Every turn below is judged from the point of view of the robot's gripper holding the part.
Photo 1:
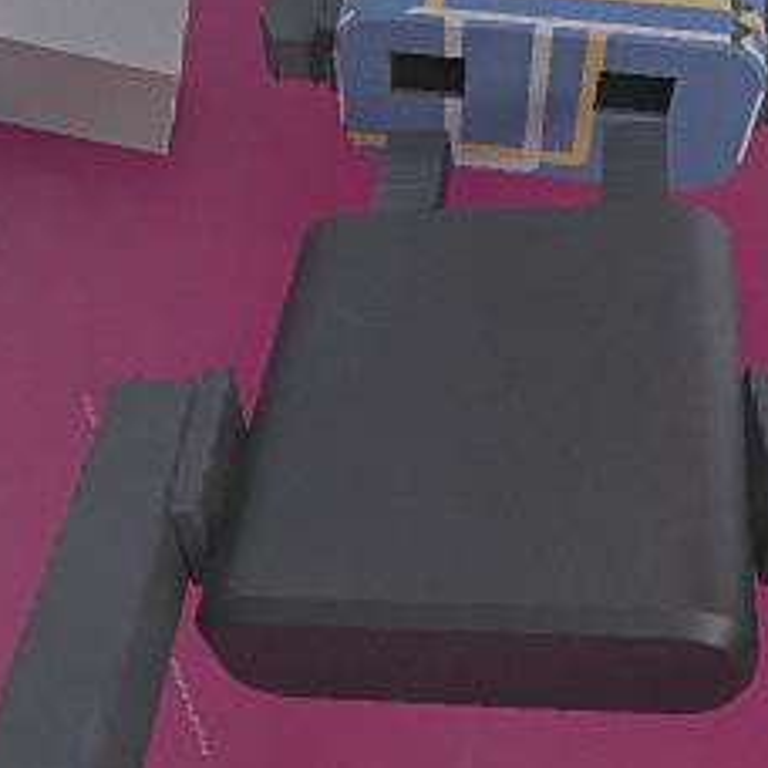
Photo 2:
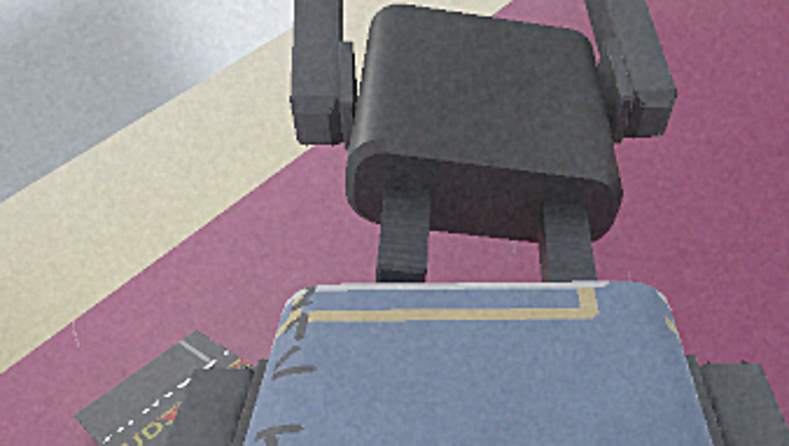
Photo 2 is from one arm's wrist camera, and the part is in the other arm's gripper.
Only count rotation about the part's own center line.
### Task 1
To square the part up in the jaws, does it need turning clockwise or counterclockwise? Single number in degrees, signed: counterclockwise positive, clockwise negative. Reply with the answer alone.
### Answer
-7
